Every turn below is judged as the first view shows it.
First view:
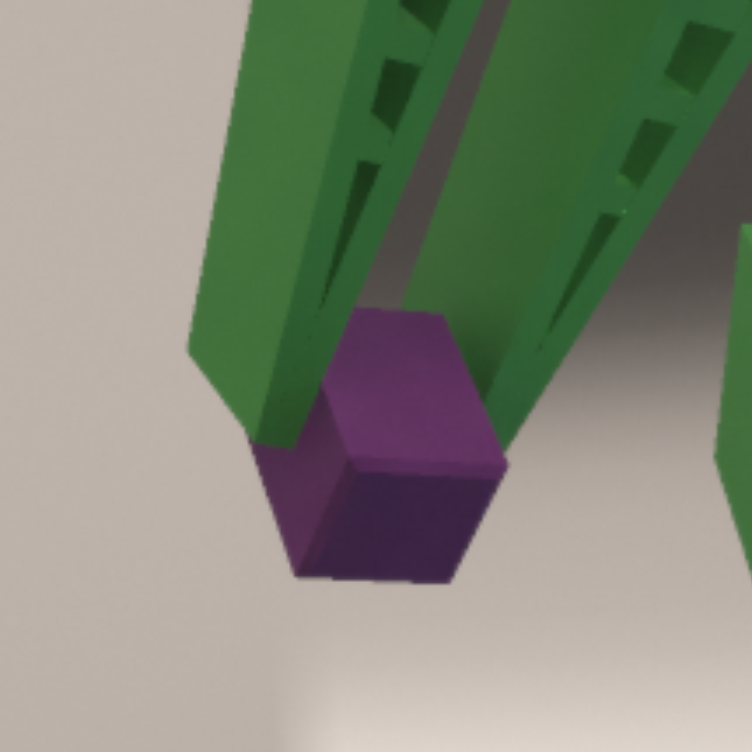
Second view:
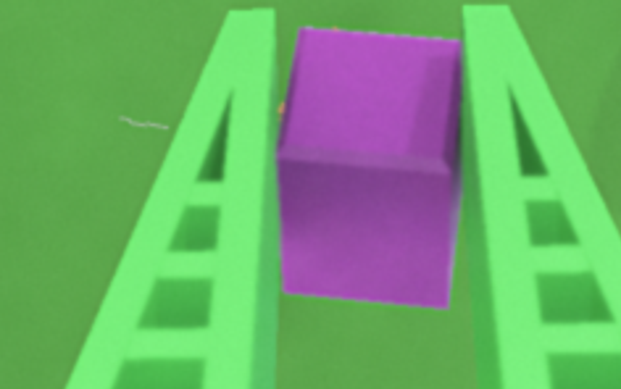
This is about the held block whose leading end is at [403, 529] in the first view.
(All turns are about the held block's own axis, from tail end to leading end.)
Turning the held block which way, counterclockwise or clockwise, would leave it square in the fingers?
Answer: Clockwise

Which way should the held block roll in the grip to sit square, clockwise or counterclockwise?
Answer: Clockwise
